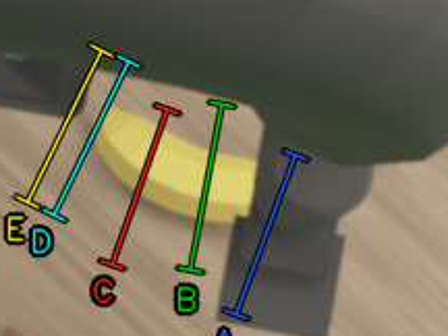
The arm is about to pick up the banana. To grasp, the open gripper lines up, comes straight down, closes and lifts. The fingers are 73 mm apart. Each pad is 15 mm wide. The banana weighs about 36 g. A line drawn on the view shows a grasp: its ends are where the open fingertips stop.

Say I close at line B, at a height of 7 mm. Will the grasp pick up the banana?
Yes
